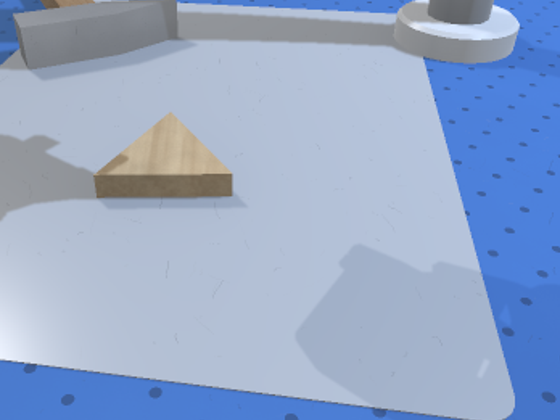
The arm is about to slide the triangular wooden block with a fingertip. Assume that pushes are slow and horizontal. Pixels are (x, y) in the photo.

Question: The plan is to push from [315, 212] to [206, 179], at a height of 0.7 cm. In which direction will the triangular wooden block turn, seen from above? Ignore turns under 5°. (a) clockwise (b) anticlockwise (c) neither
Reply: c
